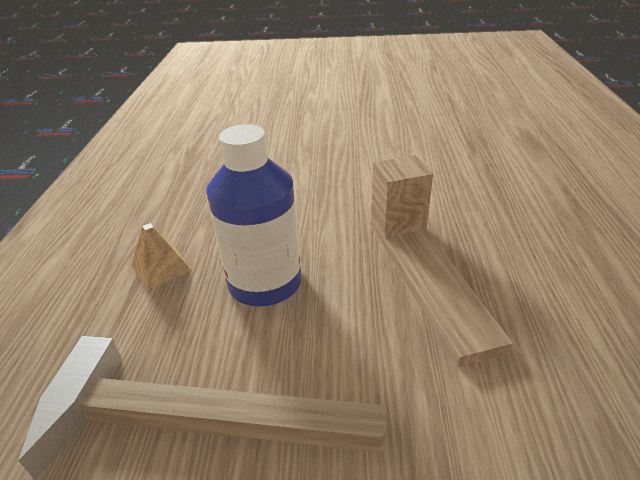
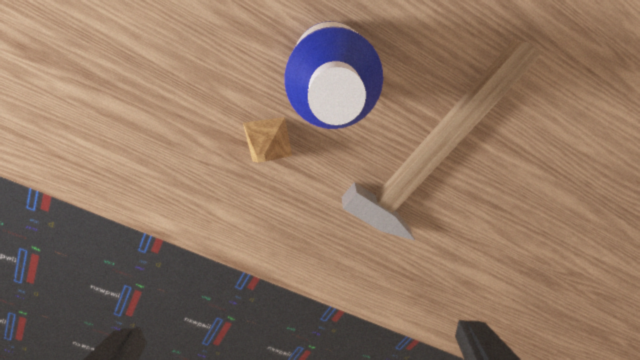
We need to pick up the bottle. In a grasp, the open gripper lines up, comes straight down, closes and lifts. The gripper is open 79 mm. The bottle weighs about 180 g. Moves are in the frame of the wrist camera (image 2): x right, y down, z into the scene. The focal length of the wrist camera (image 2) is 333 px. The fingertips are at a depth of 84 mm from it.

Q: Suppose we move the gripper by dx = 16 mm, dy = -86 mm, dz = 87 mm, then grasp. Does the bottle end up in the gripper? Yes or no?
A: Yes

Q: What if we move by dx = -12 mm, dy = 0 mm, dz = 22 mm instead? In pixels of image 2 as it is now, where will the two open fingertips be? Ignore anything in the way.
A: (143, 303) and (391, 297)

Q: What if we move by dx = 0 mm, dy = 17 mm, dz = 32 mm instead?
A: (192, 340) and (418, 335)
